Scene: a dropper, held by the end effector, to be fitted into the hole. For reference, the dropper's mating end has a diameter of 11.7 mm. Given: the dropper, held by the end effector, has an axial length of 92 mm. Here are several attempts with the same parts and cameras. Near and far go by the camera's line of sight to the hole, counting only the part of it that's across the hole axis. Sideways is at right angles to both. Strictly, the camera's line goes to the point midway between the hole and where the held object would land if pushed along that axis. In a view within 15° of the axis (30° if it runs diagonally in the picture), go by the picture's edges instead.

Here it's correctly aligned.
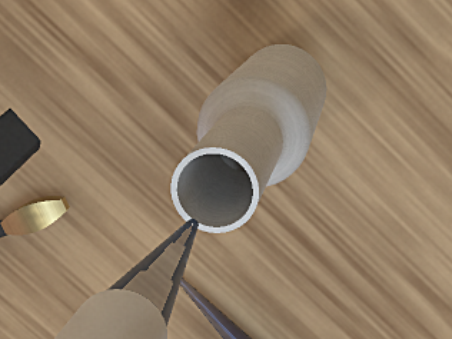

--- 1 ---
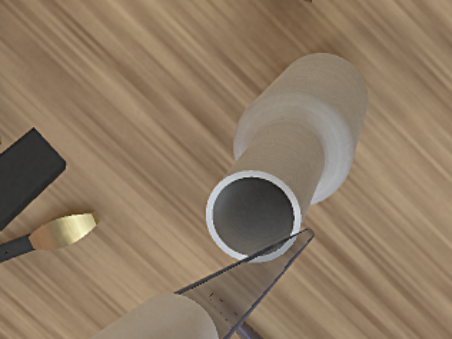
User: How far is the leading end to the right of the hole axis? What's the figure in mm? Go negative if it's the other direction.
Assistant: +11.3
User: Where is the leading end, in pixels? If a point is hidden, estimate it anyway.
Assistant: (308, 233)

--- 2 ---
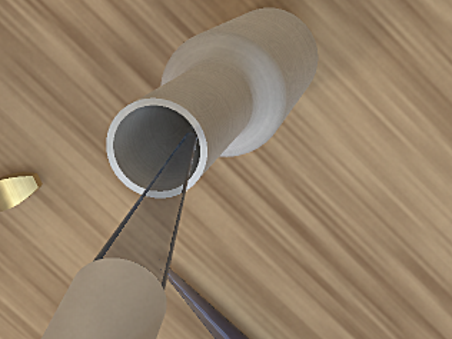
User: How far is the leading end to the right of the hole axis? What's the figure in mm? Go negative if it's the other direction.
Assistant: +7.4
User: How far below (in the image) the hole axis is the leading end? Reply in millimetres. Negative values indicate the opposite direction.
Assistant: -2.7
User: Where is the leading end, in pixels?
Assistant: (191, 138)

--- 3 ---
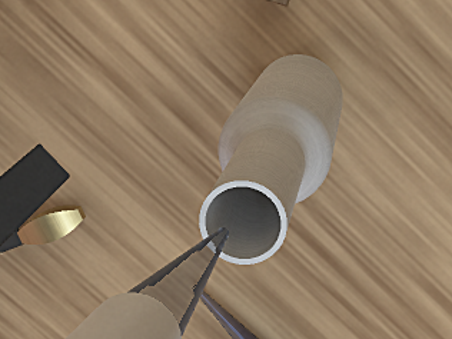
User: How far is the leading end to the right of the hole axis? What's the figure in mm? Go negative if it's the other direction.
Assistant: -2.8
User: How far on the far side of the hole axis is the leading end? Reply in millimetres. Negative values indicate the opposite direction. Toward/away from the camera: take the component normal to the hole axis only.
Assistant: -5.2
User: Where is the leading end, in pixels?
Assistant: (223, 233)

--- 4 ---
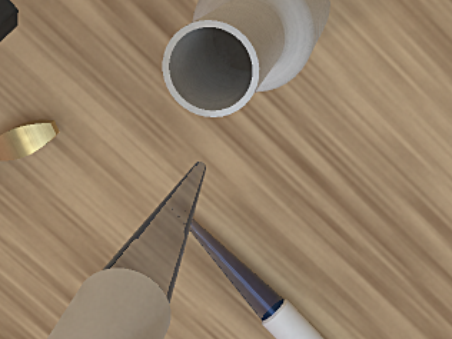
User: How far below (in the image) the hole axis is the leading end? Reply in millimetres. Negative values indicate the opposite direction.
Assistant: +16.3
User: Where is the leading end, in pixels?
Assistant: (200, 167)
